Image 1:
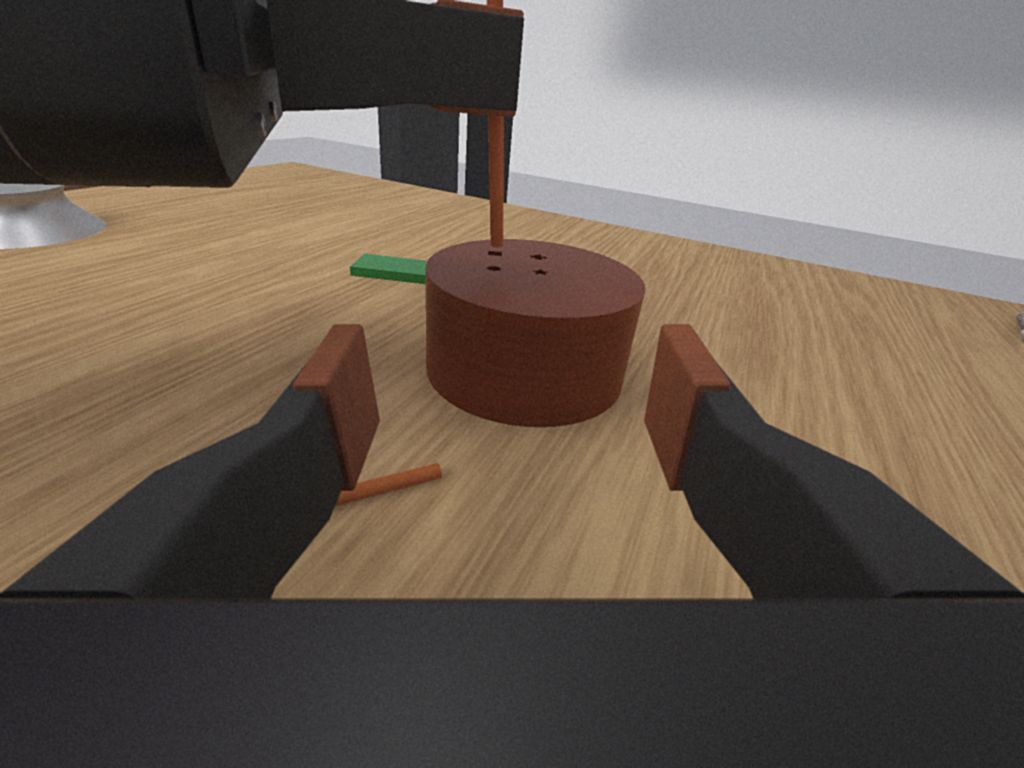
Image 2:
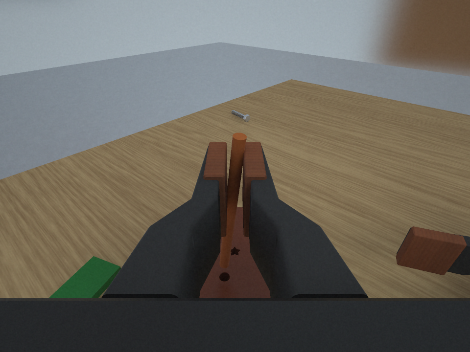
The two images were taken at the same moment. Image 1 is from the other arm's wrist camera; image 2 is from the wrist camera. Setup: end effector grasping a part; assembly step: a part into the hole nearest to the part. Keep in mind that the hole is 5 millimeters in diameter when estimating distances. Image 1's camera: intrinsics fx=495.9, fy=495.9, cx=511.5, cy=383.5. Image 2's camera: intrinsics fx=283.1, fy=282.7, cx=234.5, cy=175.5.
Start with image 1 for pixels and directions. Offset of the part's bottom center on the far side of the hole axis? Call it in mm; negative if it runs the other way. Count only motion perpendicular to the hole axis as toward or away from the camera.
0.1
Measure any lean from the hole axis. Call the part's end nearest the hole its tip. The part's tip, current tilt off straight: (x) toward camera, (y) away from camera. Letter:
y
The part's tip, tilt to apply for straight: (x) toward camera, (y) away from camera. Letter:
x
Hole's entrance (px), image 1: [493, 268]
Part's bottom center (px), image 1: [496, 244]
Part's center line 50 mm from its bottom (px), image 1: [495, 73]
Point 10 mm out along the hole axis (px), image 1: [495, 239]
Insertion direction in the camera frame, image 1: [-0.09, 0.84, 0.53]
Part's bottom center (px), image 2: [224, 264]
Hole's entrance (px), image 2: [224, 276]
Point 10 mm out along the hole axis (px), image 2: [224, 262]
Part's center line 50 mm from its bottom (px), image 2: [234, 182]
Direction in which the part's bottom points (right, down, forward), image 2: [-0.09, 0.77, 0.63]
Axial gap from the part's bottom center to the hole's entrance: 8.3 mm
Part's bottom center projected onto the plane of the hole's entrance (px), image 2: [224, 275]
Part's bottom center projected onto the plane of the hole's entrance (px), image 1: [495, 268]
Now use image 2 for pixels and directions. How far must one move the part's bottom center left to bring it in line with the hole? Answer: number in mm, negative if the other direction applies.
0.0
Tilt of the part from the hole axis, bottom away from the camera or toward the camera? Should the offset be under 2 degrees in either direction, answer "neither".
Away
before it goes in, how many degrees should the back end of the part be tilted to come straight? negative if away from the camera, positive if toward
-6°
